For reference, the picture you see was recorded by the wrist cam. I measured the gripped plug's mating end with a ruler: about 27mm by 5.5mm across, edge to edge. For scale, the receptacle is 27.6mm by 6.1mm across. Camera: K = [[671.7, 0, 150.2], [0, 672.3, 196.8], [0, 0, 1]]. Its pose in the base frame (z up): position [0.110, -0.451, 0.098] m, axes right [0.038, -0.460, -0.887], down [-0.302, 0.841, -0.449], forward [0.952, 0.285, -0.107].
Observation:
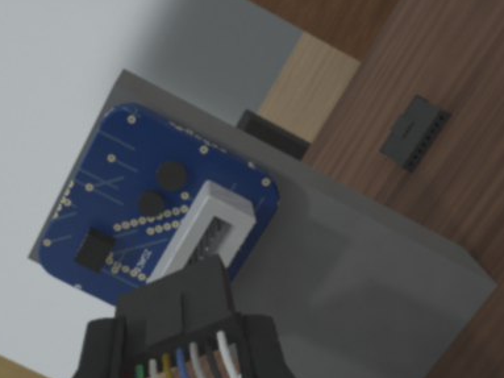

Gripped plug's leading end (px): (171,283)
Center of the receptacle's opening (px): (198,265)
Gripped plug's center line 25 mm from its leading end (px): (172,341)
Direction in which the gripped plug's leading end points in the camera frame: [0.02, -0.35, 0.94]
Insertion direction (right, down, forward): [0.06, -0.34, 0.94]
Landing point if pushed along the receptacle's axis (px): (173,264)
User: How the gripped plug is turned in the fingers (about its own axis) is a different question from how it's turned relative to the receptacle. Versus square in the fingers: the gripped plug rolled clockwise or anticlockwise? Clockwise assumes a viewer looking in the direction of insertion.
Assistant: Anticlockwise
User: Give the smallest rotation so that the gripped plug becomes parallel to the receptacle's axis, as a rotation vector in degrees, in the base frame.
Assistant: [0, 2, 0]
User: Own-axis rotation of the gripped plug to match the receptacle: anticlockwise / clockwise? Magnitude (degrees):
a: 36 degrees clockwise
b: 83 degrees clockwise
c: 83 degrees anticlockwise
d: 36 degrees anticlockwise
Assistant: d
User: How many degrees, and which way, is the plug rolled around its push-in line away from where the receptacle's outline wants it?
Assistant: 36° clockwise.
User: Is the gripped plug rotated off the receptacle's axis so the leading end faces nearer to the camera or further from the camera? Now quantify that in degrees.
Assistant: Nearer, 1 degree
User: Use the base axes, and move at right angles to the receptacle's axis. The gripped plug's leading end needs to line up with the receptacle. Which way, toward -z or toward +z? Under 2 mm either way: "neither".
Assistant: -z
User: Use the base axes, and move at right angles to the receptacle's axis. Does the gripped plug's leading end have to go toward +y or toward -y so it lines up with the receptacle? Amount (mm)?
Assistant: -y, 2.9 mm
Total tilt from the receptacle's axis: 2 degrees
